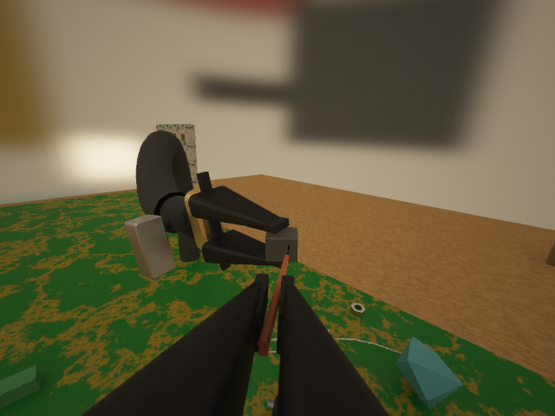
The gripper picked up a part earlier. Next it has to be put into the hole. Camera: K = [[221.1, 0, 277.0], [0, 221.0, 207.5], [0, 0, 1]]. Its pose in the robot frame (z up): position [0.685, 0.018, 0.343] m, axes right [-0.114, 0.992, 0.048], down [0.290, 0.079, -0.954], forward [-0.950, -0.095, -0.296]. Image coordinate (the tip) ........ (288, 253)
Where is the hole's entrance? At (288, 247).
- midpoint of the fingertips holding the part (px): (274, 289)
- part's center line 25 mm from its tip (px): (282, 273)
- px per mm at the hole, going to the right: 1.4
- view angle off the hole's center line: 35°
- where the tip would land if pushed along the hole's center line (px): (288, 249)
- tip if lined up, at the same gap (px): (288, 251)

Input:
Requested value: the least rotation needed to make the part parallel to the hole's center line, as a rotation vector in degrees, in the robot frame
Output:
[0, 9, 6]

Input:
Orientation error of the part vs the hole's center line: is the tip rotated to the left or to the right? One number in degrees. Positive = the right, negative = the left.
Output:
+6

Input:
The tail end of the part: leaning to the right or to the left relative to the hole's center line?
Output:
left

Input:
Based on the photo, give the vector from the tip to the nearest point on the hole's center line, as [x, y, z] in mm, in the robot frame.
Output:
[0.2, 0.2, 1.4]

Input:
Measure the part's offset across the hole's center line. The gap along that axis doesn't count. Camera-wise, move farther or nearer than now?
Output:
Nearer

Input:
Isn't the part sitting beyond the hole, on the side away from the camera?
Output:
Yes

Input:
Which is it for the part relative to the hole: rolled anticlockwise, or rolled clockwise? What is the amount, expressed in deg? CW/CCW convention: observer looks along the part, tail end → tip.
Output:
Unclear from this view: somewhere between 44° clockwise and 3° anticlockwise. A closer look or another angle would help.

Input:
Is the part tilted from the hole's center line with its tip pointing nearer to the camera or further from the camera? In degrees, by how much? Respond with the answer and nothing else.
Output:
9° further
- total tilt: 11°
